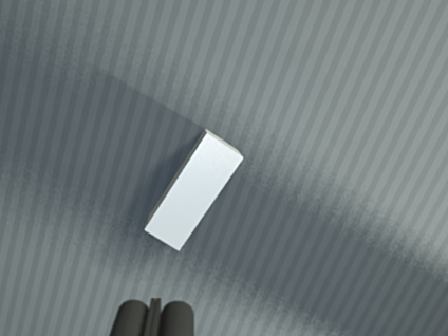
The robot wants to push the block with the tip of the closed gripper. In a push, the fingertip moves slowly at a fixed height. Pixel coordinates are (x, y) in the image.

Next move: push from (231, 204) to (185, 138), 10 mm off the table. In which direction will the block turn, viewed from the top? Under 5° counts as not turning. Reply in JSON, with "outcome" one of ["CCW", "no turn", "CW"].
{"outcome": "CCW"}
